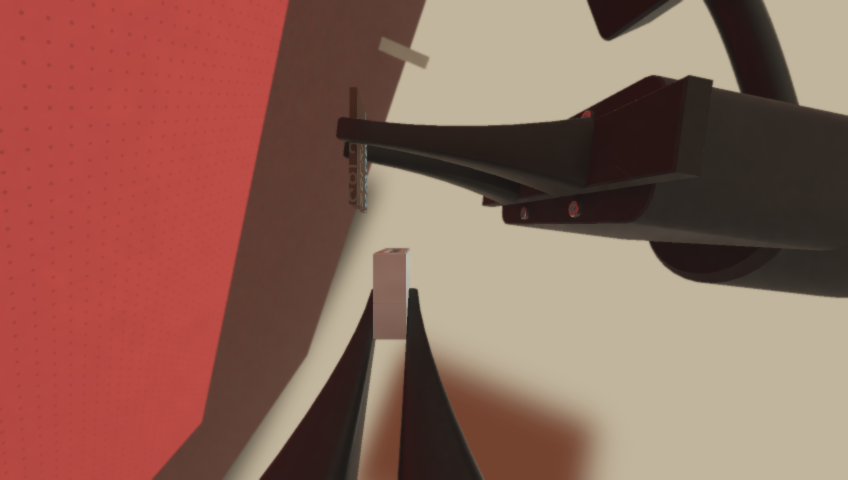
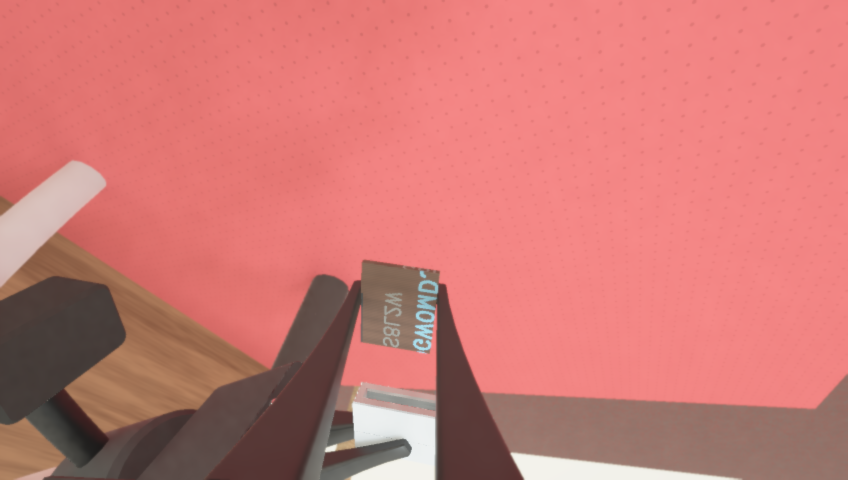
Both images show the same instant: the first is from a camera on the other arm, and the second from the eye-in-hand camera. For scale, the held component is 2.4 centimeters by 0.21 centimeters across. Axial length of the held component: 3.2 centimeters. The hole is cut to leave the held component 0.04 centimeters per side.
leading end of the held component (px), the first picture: (358, 208)
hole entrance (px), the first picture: (394, 250)
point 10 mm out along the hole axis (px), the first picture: (394, 218)
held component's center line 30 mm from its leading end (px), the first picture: (359, 110)
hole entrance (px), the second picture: (401, 399)
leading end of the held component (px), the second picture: (395, 346)
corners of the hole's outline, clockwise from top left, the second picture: (367, 389), (439, 402), (438, 410), (364, 396)
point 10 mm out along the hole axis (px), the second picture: (402, 377)
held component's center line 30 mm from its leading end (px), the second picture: (400, 271)
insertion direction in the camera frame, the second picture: [-0.04, 0.90, 0.44]
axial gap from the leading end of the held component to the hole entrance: 12.7 mm
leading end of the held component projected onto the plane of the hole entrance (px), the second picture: (395, 373)
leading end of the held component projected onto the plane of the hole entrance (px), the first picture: (358, 250)
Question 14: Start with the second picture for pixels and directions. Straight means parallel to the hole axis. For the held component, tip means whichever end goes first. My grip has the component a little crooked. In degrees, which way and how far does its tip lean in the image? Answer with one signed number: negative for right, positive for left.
2.5°
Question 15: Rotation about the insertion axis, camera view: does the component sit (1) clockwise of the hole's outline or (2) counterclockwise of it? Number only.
2
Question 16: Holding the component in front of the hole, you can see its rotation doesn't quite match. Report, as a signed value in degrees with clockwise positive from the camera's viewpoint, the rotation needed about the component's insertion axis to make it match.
+2.4 degrees
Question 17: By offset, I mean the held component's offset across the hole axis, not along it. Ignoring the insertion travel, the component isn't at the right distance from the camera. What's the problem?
It's too far from the camera.
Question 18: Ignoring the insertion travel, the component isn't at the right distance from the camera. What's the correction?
Bring it closer to the camera.
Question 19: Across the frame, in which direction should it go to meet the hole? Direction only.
right
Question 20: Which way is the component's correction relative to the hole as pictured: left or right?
Right
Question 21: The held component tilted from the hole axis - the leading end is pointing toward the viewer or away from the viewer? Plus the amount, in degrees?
away, 0.6°
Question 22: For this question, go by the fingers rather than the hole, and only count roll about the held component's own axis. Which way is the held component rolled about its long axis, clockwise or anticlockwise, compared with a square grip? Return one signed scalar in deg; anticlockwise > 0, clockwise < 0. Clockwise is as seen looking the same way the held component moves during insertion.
-6.2
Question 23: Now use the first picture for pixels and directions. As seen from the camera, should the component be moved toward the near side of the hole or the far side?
far
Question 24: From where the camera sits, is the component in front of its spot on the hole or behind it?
in front
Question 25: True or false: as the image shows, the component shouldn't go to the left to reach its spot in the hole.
True
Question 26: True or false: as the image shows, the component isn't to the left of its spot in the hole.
False
